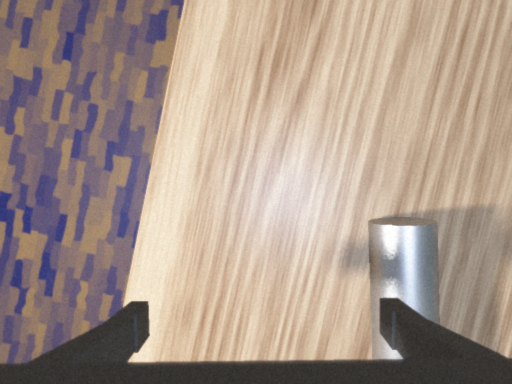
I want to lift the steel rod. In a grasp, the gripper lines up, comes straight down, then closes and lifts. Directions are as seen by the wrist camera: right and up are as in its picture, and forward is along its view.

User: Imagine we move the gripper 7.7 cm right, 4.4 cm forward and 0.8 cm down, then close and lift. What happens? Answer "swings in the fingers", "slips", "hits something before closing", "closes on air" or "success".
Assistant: slips

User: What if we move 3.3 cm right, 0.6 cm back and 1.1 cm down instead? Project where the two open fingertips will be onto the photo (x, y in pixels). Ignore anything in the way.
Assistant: (226, 351) and (467, 348)

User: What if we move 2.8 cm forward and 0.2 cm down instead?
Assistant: (166, 302) and (359, 300)

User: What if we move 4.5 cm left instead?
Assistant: (42, 318) and (271, 315)

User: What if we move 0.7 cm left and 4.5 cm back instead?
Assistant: (80, 373) and (410, 369)

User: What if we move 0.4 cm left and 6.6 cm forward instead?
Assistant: (176, 279) and (335, 277)

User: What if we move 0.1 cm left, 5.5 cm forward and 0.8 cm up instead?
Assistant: (176, 271) and (344, 268)

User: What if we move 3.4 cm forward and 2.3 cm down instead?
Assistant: (169, 339) and (356, 336)
